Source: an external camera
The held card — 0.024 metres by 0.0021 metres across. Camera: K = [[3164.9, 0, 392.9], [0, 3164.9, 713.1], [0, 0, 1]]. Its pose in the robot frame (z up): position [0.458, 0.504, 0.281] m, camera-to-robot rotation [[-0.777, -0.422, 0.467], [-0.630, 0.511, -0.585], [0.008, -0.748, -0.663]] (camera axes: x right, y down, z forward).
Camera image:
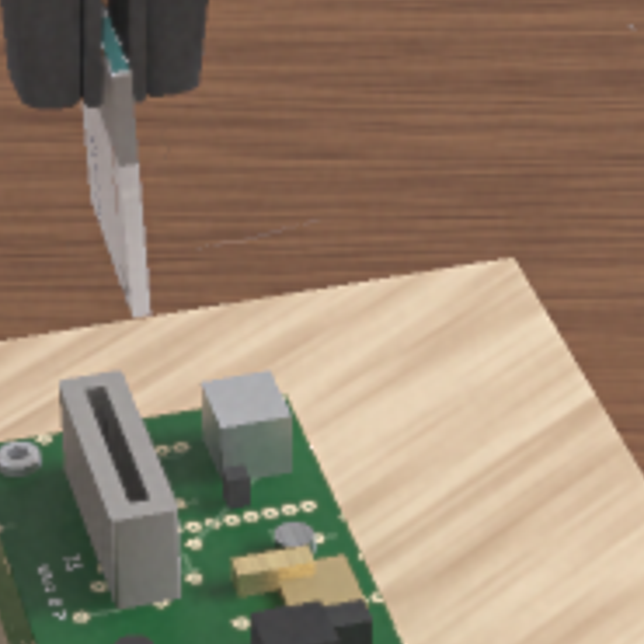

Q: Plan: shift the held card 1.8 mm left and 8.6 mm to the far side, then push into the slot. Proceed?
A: Not yet. Tilt the held card's top 2 deg to the far side, pivoting on its bottom. Then make that move, and slide it straight in.

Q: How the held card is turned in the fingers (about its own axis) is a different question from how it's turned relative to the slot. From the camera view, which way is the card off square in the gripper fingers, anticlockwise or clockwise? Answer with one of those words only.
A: clockwise

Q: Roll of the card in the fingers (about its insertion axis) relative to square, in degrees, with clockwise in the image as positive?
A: 4°

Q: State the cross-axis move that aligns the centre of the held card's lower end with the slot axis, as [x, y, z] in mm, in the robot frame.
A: [7.3, -4.8, 0.0]

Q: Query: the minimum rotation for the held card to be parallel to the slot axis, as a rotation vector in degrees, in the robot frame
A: [3, 1, 0]

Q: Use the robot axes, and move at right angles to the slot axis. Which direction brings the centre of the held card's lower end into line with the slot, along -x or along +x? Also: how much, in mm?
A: 7.3 mm +x
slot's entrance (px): (116, 443)
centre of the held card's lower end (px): (120, 257)
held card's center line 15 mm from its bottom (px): (110, 147)
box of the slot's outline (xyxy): [84, 385, 150, 503]
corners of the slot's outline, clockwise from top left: (84, 389), (104, 385), (150, 499), (128, 503)
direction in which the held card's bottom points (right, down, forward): [0.01, 0.72, 0.69]
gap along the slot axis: 32.9 mm
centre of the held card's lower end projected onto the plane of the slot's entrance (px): (133, 484)
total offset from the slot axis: 8.7 mm
